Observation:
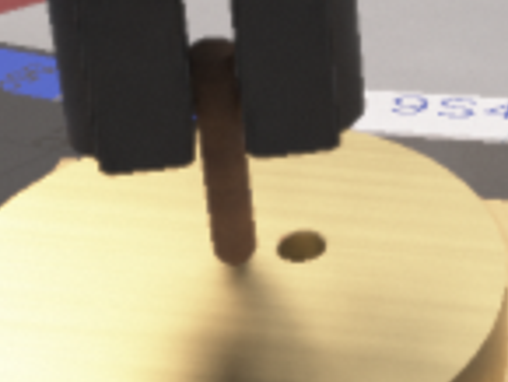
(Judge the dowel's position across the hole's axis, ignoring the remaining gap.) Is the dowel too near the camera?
Yes
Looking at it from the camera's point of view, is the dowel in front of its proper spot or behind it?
front
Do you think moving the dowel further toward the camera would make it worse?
Yes
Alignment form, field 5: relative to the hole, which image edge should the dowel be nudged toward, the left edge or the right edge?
Right edge
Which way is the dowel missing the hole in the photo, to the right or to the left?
It's missing it to the left.
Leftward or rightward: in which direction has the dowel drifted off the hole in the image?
Leftward
